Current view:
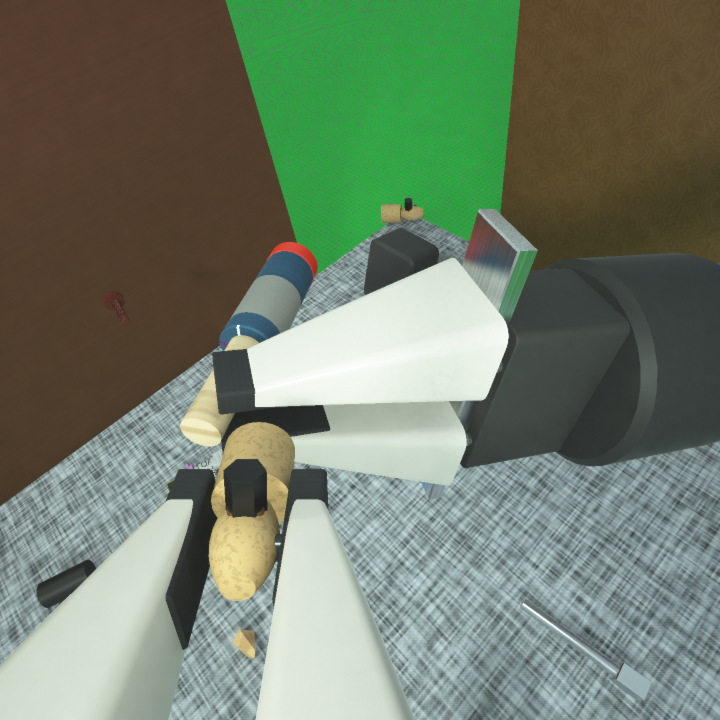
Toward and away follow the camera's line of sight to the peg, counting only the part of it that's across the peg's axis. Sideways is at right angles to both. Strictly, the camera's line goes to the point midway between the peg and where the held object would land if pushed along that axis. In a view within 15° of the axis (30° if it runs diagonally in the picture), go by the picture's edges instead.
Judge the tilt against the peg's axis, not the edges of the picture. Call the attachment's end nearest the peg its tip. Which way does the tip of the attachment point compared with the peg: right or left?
Left
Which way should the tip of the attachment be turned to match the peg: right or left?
Right
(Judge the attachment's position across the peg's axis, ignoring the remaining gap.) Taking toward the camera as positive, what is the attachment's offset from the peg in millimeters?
9.2 mm
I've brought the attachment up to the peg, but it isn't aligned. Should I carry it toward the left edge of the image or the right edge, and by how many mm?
The left edge, 16.5 mm
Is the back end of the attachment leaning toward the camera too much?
Yes
